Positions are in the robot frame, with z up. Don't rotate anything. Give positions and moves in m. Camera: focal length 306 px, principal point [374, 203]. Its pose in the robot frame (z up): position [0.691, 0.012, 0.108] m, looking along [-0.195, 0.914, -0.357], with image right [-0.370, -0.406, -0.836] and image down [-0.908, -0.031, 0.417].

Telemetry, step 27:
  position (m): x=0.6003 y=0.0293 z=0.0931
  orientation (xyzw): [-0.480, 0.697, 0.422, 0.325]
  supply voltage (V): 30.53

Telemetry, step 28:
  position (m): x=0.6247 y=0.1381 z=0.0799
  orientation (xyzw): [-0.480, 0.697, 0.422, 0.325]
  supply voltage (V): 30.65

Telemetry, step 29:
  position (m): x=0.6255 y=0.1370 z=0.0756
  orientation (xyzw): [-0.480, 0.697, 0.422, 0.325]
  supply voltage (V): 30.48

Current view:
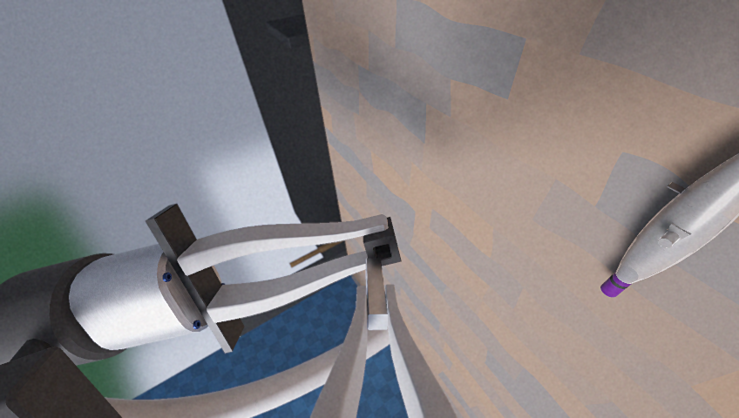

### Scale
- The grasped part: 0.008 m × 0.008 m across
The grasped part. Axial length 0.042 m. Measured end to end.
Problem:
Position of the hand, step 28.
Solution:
x=0.6247 y=0.1381 z=0.0799
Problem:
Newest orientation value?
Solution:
[-0.480, 0.697, 0.422, 0.325]
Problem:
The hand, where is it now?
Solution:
x=0.6255 y=0.1370 z=0.0756
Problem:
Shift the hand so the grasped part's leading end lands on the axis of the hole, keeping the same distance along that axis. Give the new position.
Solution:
x=0.6288 y=0.1333 z=0.0695
